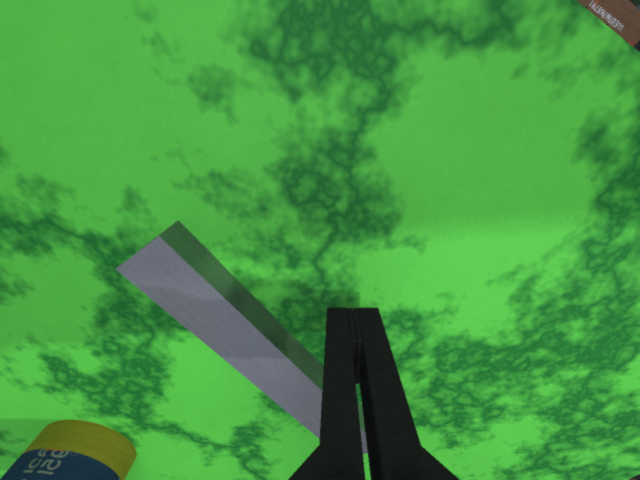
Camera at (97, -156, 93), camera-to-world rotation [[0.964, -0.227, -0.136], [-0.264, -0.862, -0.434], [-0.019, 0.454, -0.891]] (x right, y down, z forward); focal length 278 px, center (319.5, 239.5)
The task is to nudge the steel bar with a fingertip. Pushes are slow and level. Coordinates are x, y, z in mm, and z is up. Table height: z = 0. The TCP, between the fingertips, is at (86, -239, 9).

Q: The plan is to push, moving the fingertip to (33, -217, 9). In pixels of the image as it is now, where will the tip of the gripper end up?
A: (208, 312)

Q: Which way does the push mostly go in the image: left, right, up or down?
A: left

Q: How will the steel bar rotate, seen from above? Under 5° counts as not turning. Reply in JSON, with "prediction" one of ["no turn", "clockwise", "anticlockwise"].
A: {"prediction": "anticlockwise"}

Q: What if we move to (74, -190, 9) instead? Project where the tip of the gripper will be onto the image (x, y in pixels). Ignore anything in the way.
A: (286, 229)

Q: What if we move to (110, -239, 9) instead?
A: (411, 317)
